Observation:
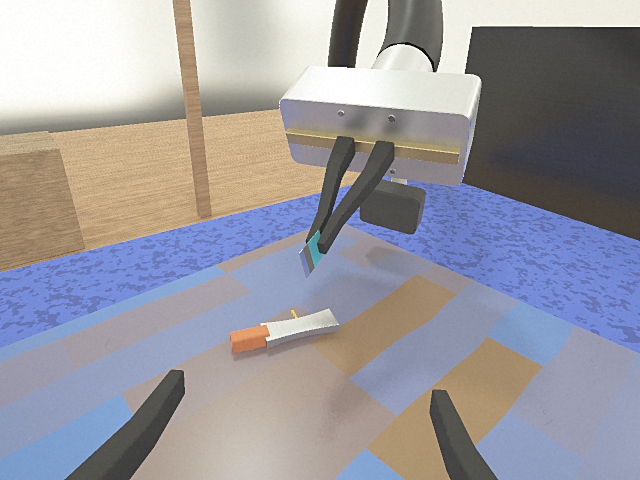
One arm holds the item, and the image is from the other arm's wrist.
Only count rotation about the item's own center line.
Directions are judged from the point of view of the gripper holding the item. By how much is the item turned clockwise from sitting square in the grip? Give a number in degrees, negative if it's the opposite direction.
14
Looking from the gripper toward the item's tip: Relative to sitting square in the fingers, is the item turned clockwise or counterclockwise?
clockwise
